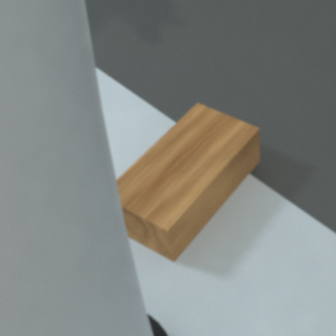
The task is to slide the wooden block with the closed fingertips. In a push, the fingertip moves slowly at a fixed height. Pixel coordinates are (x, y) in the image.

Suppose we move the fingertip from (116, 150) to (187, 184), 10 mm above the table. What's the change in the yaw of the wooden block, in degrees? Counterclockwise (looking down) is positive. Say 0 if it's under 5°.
0

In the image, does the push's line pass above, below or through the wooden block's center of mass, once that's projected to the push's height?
Through it

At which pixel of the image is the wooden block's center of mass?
(186, 176)

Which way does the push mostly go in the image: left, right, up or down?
right
